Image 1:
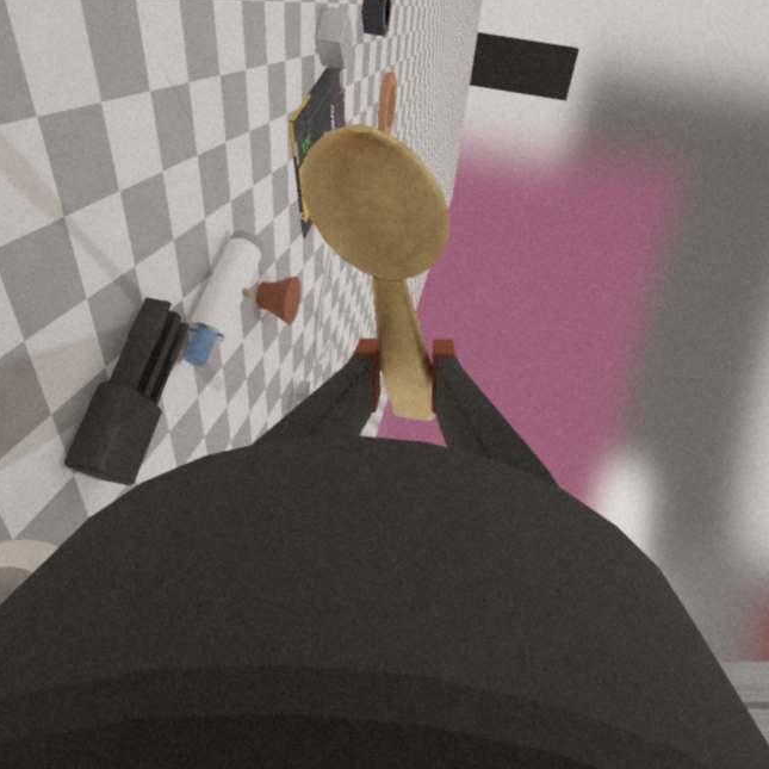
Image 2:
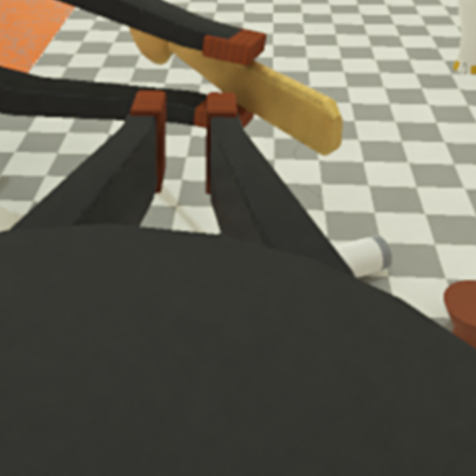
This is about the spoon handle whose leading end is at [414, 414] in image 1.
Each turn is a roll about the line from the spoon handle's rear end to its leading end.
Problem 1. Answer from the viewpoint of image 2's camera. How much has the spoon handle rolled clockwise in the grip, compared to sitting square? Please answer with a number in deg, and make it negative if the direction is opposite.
-8.8
